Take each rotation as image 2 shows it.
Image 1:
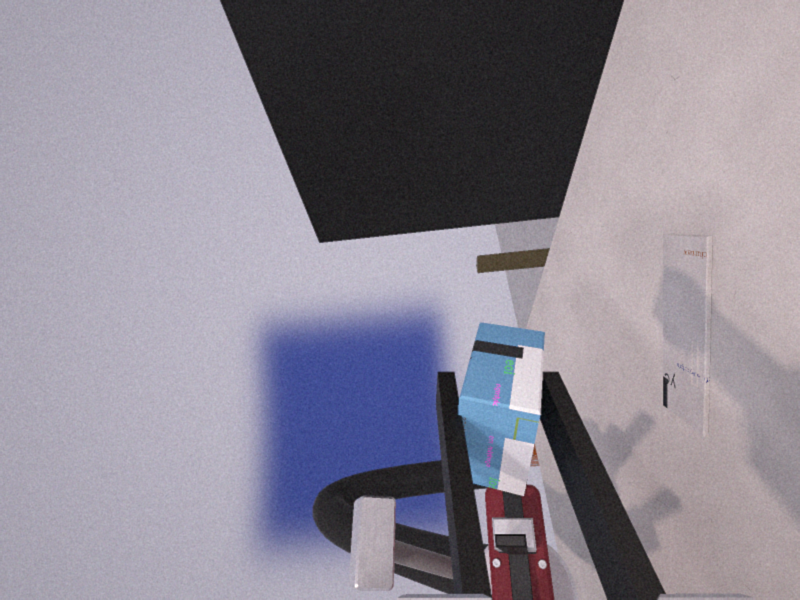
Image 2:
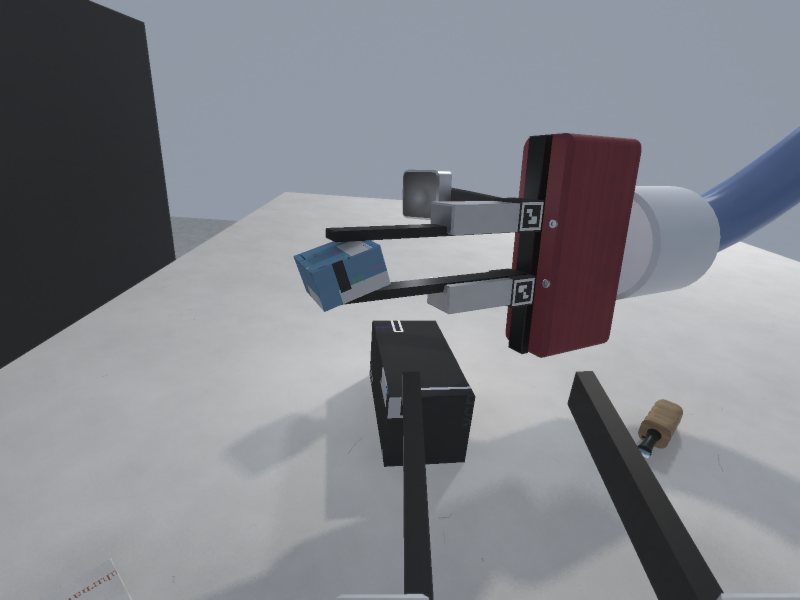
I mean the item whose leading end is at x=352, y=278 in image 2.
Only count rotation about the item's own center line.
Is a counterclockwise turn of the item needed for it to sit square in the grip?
No
